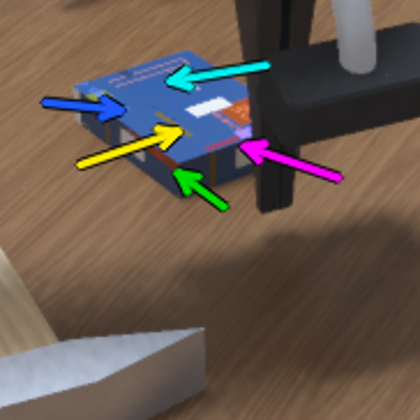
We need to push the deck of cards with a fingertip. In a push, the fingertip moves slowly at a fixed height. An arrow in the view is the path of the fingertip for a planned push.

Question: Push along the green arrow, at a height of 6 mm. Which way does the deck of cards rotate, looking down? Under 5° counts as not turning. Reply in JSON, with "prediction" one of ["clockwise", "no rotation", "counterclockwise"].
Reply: {"prediction": "clockwise"}
